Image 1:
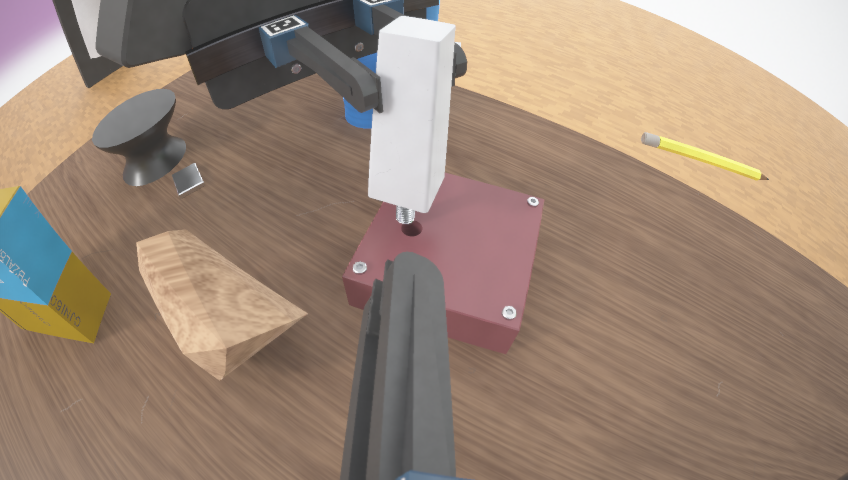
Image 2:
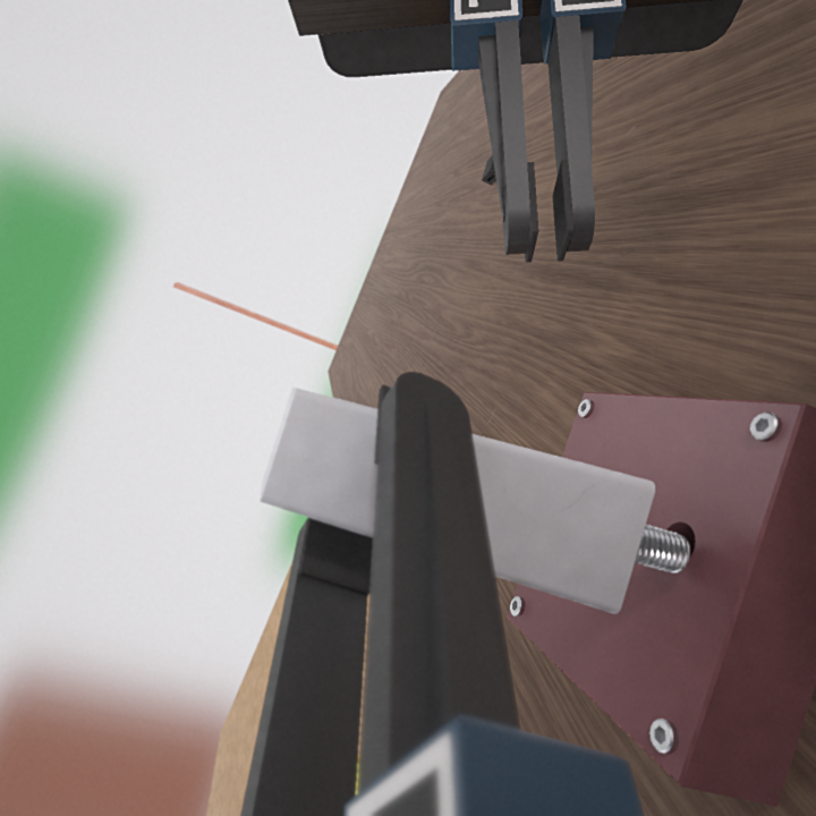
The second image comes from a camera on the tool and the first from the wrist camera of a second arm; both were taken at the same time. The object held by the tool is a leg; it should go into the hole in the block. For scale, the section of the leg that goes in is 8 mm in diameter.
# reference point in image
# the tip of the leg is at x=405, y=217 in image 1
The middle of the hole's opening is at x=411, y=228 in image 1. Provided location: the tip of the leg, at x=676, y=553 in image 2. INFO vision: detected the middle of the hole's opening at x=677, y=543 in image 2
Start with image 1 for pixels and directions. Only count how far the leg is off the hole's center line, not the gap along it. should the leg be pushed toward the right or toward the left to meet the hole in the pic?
toward the right
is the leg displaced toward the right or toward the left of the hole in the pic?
toward the left
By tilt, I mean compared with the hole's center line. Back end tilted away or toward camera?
away
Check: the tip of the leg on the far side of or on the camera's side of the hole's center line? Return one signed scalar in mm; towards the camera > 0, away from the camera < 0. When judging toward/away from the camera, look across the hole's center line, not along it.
-3.1
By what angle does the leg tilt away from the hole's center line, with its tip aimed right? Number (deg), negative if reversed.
-2.6
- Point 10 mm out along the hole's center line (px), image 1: x=412, y=212
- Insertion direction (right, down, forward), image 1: [-0.03, 0.62, 0.78]
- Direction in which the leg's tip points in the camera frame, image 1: [-0.08, 0.65, 0.76]
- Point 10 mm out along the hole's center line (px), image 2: x=640, y=529
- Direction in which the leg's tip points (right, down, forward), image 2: [0.93, 0.30, 0.23]
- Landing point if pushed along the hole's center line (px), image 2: x=688, y=557
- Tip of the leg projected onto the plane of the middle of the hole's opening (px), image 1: x=405, y=222
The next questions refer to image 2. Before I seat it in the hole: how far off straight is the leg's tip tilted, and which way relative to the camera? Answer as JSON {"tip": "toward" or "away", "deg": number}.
{"tip": "toward", "deg": 1.8}
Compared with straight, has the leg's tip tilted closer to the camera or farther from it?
Closer to the camera.
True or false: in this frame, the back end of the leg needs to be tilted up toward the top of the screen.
True
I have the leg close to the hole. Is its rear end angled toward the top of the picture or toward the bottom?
Bottom
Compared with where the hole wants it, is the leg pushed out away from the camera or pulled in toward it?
Pulled in
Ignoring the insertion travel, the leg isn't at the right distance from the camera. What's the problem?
It's too close to the camera.
